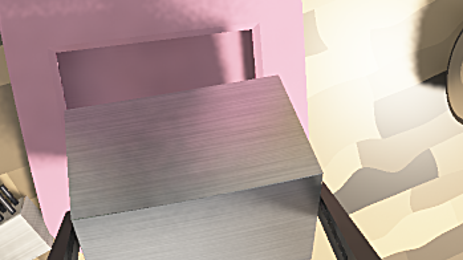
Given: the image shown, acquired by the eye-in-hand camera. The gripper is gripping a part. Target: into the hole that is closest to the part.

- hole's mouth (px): (161, 101)
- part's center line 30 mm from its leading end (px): (201, 235)
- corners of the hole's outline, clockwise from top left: (55, 53), (252, 30), (261, 144), (77, 166)
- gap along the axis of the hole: 17.1 mm
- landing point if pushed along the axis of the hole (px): (175, 113)
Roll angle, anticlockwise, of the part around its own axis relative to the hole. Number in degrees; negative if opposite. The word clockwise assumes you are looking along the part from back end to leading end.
-0.5
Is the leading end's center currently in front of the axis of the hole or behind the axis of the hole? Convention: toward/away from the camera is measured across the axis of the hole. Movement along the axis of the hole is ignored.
behind
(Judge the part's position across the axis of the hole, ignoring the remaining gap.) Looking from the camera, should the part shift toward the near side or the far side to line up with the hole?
Near side
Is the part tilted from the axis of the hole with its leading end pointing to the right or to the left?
left
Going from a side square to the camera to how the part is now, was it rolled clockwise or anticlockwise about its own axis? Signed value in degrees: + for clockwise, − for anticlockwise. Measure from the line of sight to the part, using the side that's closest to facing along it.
5.1
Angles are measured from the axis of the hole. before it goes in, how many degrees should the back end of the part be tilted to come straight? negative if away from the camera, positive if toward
+19.3°
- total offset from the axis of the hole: 5.3 mm
